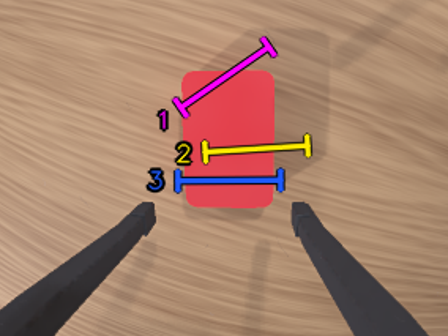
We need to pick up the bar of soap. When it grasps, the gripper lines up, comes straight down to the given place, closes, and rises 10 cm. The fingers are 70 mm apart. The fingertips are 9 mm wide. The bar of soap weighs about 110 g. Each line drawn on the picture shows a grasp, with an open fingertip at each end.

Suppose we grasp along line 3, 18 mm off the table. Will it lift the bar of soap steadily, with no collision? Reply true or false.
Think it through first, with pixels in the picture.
Open fingertips: (177, 180) and (280, 180)
Way in: clear.
The fingers overlap it by 8 mm from their tips.
Width at the pads: 57 mm
Once gripped, the pads press on it head-on.
Weight: about 110 g
Center of mass: (229, 138), 28 mm horizontally from the middle of where it's gripped
The pads can hold that.
Answer: true
